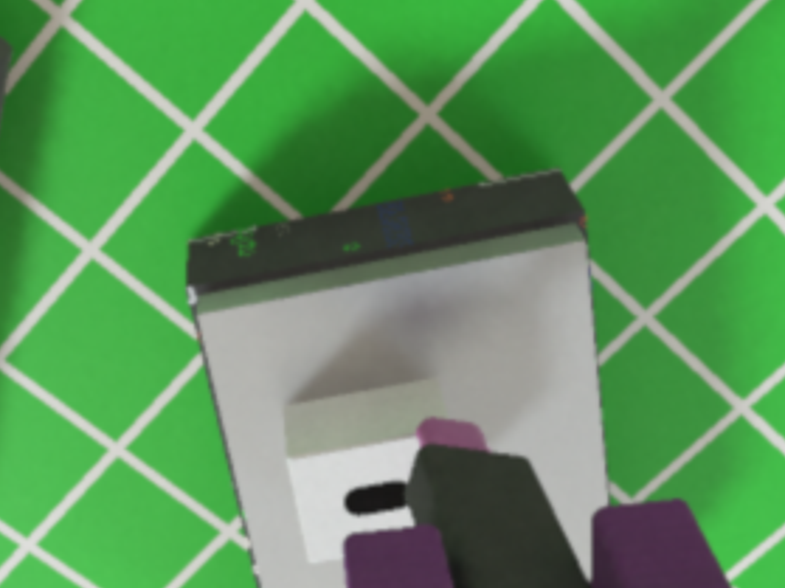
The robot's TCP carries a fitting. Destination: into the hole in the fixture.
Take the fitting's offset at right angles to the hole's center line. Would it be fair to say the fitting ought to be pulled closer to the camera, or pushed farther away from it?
pushed
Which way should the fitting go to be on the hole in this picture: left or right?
left
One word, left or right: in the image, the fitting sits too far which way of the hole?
right
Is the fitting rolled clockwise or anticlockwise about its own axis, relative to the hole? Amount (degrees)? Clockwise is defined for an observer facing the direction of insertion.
22° clockwise
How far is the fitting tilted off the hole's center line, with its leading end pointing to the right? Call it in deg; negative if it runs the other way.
-3
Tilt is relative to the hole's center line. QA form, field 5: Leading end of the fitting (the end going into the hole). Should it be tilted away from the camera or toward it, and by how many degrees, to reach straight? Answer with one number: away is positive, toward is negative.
2°
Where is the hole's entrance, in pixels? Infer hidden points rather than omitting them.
(378, 498)
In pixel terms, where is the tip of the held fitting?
(448, 432)
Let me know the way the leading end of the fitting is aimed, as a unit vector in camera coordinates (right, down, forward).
[-0.10, -0.54, 0.83]
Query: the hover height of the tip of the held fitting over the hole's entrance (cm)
0.1
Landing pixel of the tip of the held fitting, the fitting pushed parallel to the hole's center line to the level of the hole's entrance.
(447, 428)
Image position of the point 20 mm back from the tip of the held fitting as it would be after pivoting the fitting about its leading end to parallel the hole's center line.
(472, 520)
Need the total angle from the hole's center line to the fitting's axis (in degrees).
4
